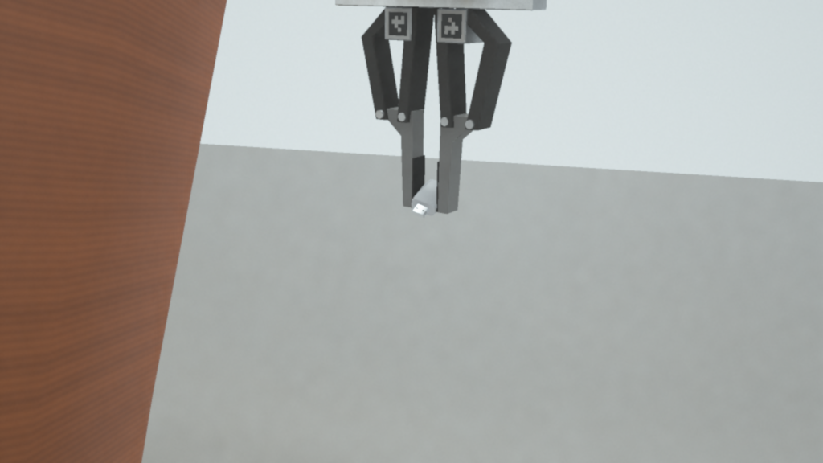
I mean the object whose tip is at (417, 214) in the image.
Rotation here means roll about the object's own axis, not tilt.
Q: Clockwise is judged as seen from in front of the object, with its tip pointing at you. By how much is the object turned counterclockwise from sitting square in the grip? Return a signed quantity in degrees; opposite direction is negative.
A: -19
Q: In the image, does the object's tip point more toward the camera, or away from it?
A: toward
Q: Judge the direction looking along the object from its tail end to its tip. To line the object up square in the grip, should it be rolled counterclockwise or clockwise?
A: clockwise
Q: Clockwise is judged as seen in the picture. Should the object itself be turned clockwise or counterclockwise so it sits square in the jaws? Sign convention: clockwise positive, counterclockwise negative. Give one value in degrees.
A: -19
